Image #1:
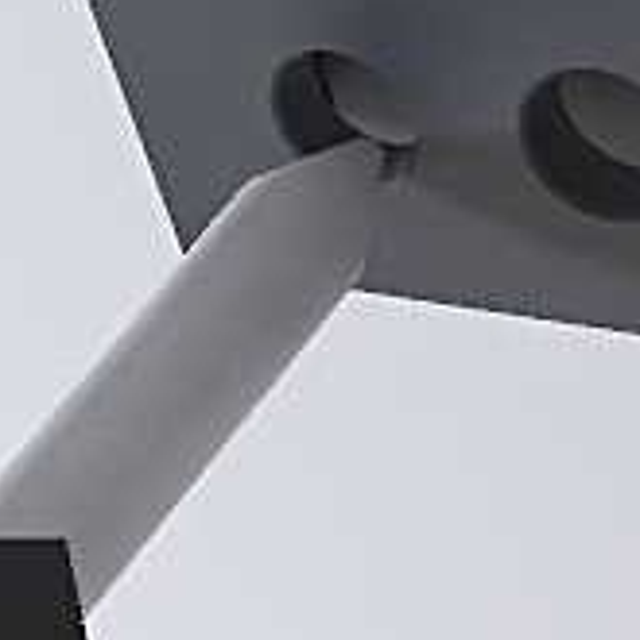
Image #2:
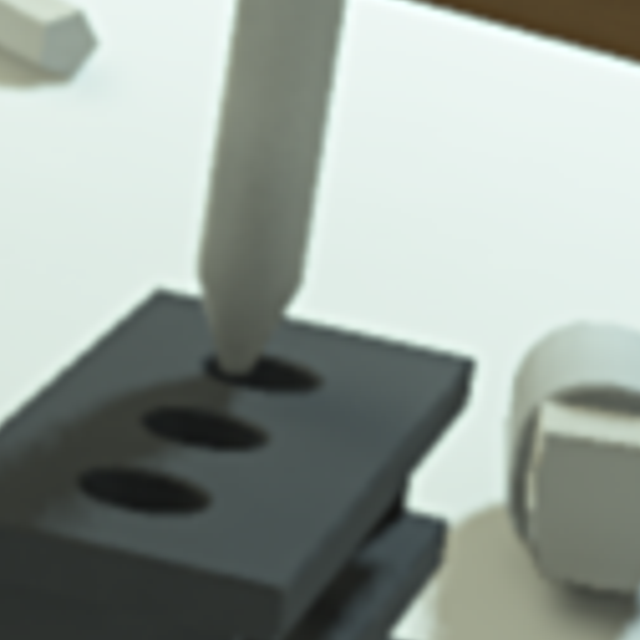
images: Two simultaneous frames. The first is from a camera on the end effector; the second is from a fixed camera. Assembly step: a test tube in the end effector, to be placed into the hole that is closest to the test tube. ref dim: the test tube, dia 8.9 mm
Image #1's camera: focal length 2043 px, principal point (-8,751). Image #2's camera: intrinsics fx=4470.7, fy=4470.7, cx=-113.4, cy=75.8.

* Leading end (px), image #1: (368,152)
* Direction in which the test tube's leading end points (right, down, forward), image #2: [-0.13, 0.96, 0.25]
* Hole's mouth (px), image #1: (342,122)
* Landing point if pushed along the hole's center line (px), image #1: (369,150)
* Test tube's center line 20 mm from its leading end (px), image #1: (190,366)
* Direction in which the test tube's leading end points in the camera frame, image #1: [0.58, -0.73, 0.36]

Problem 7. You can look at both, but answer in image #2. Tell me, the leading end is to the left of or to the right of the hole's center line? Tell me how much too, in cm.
0.22 cm left
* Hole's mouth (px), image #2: (261,372)

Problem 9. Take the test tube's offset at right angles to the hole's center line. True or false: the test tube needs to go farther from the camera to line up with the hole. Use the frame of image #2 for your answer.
True
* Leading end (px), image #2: (234,369)
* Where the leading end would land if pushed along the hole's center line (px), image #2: (234,371)
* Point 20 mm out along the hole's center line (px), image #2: (298,137)
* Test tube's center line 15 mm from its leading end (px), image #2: (261,194)

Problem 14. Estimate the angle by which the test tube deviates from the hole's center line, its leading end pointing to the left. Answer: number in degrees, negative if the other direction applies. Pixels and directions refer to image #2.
0.0
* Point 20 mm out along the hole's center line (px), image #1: (162,336)

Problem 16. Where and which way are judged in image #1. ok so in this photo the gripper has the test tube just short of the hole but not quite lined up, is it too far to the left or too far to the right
too far to the right

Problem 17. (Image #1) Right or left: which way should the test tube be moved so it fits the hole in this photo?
left
